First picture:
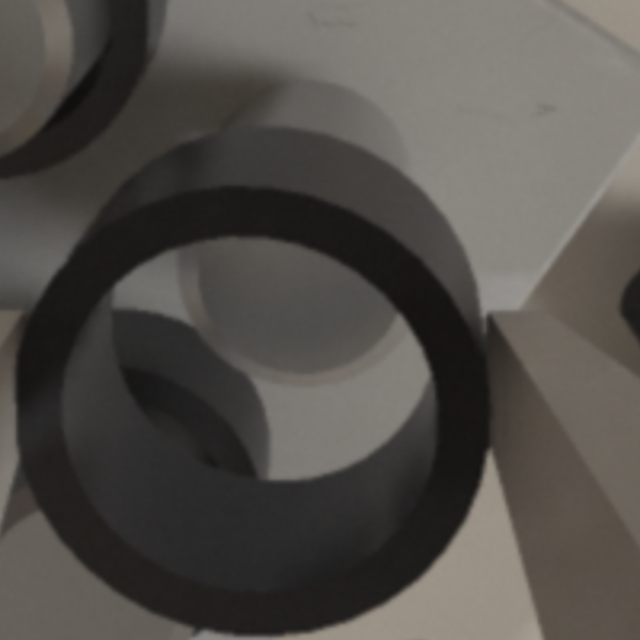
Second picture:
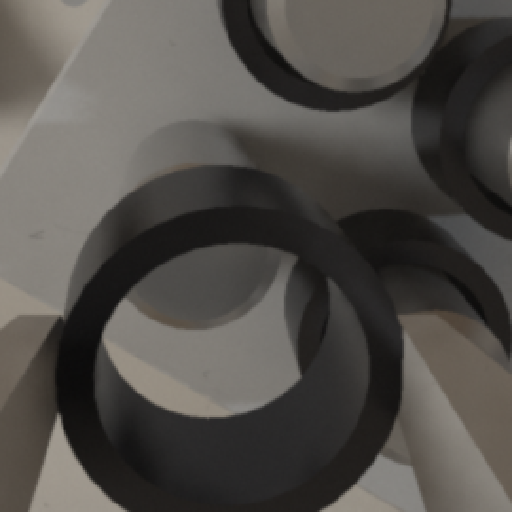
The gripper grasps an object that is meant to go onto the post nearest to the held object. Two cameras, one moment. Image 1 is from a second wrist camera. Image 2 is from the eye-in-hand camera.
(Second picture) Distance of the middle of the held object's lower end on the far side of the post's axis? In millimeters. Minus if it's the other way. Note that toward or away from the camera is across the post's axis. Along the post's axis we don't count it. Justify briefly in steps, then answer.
The second picture: leading end at (215, 308), post at (195, 252)
The first picture: leading end at (272, 328), post at (301, 275)
Let g be the gap along the axis, d the offset away from the second picture's camera, and s the offset to the right in the second picture
s ≈ 1.9 mm
In the second picture it looks 6.2 mm out along the axis: 0.3 g + 0.95 d - 0.02 s = 6.2
In the first picture it looks 4.2 mm out along the axis: 0.3 g - 0.95 d + 0.12 s = 4.2
Solving: g = 17.0 mm, d = 1.2 mm
So: 1.2
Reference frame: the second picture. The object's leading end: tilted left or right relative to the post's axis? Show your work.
Leading end at (215, 308)
10 mm back along its center line: (225, 344)
If it were straight, that would be at (219, 345)
The difference has a component of 5.5 px right
At about 10.09 px/mm, that's 5.5 / 10.09 = 0.5 mm
Its back end leans asin(0.5 / 10) = 3° that way, so its leading end points left
So: Left
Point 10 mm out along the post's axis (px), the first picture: (299, 312)
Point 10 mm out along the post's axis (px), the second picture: (197, 278)
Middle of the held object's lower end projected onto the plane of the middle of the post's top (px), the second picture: (211, 260)
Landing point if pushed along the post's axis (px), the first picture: (279, 263)
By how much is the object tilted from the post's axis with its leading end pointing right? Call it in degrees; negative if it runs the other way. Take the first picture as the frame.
3
